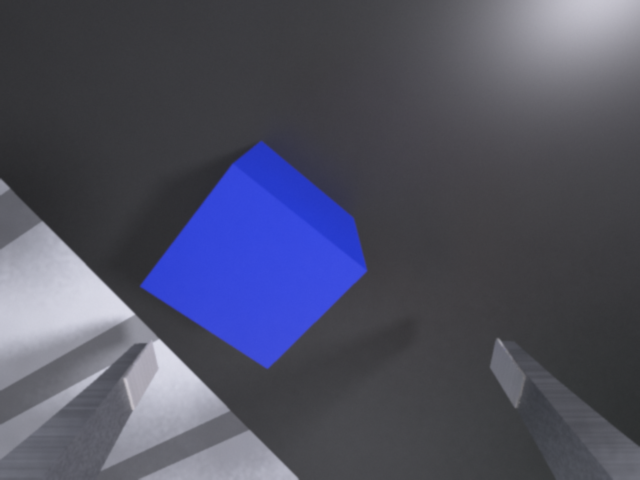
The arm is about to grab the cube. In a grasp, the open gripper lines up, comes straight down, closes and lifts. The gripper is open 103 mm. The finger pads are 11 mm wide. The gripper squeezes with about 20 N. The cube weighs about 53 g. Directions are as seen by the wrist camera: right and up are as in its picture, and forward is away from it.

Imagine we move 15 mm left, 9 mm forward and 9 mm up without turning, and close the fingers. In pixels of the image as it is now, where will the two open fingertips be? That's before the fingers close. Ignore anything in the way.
(124, 319) and (435, 317)

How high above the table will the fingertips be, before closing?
15 mm

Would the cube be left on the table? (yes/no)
yes
